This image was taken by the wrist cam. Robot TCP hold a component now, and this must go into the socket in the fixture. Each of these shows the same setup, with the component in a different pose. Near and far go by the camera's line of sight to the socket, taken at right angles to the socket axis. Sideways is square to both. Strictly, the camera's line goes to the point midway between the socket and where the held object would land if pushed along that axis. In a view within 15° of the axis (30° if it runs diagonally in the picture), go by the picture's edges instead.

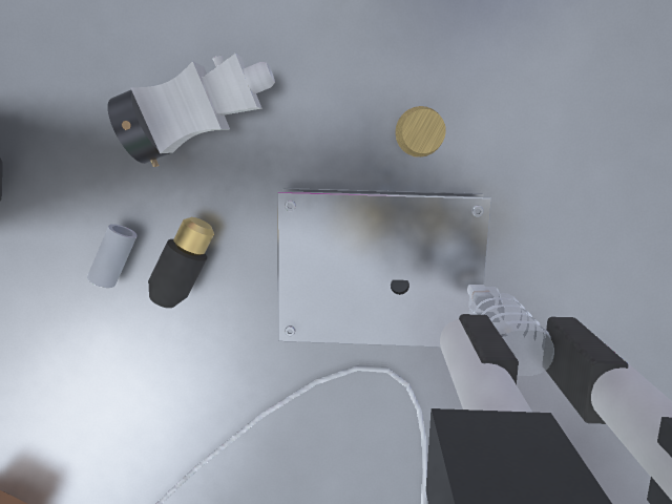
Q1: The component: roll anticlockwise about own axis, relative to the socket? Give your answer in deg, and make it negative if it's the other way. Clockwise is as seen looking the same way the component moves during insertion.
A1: +3

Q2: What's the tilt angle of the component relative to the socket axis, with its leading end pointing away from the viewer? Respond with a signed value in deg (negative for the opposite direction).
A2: 0

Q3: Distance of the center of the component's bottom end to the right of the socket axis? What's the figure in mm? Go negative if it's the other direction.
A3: +28.1
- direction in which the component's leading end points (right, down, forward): [0.04, -0.21, 0.98]

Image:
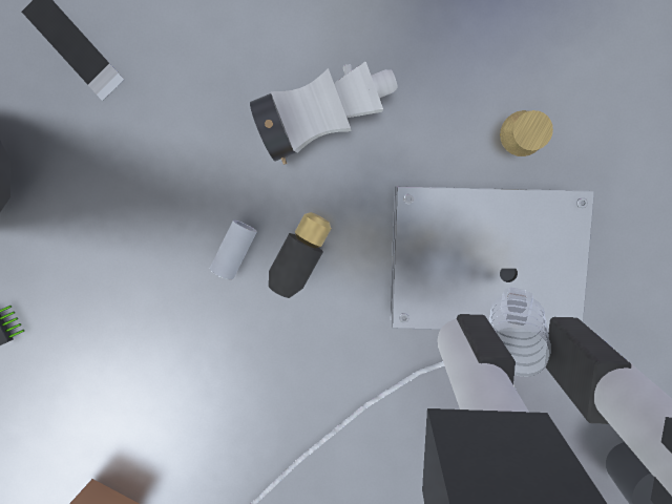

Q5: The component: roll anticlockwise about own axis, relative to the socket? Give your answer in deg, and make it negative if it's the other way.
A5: -5

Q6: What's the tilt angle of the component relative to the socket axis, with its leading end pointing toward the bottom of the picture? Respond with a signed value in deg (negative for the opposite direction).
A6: -4

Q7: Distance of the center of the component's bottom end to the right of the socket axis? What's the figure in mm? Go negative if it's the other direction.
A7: -2.6
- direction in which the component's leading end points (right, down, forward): [0.32, -0.19, 0.93]

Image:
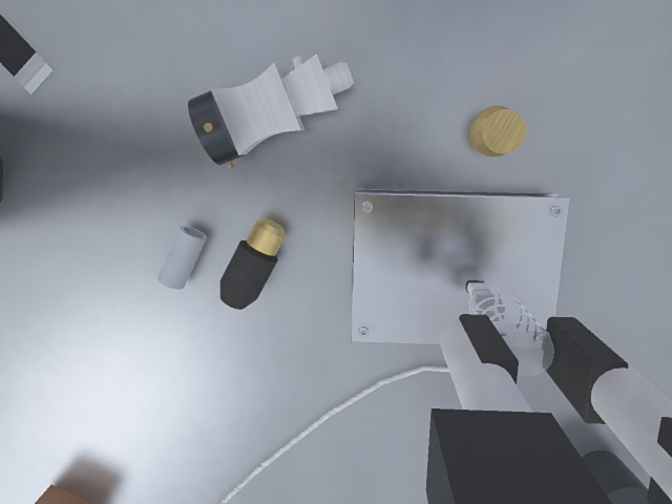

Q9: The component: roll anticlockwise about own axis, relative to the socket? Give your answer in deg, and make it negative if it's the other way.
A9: 0

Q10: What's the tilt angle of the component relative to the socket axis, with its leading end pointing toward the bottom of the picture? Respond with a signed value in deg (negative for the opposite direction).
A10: 0

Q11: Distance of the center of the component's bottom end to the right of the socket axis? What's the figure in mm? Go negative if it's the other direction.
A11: 0.0
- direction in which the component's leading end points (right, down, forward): [0.04, -0.23, 0.97]
